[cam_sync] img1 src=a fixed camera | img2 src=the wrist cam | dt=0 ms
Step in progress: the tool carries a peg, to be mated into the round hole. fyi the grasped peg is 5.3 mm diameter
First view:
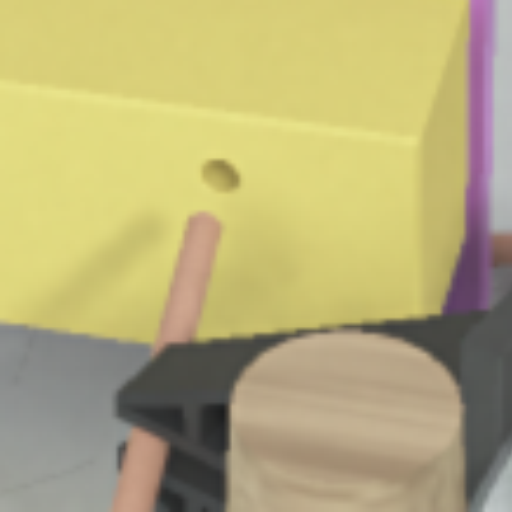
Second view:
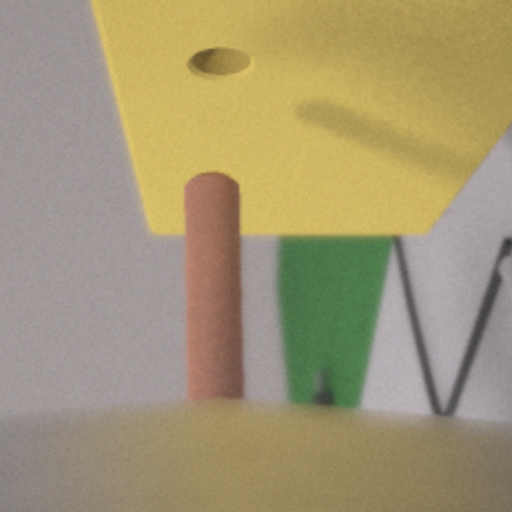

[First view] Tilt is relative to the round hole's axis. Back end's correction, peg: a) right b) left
b
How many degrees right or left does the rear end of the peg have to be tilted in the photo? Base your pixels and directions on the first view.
5° left.
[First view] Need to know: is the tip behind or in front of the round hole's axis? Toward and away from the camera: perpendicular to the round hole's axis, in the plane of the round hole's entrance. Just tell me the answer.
In front
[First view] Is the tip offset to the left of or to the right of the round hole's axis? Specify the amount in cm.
0.05 cm right
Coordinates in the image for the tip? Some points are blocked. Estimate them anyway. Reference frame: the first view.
(205, 223)
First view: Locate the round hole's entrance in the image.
(219, 178)
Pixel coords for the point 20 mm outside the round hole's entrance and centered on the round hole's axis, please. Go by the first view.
(186, 262)
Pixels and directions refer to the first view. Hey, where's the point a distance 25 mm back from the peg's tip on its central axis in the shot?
(175, 338)
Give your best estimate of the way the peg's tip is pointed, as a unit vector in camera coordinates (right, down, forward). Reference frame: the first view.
[0.16, -0.46, 0.88]
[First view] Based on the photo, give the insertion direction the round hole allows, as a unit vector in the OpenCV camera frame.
[0.24, -0.43, 0.87]
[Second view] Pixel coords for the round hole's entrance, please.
(221, 65)
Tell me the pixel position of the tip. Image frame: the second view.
(211, 181)
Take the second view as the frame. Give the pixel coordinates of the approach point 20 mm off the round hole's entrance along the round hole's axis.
(221, 266)
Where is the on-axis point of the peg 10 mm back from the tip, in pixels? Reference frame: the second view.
(213, 281)
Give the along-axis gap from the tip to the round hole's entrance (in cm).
1.19
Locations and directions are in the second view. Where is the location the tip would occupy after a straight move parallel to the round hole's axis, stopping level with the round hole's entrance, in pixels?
(211, 61)
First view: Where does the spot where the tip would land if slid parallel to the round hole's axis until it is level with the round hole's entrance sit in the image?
(225, 173)
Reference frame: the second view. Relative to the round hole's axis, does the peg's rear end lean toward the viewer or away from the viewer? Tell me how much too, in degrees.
5 deg toward
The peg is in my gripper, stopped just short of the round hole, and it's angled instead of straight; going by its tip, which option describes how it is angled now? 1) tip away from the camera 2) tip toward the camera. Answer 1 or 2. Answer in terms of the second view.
1
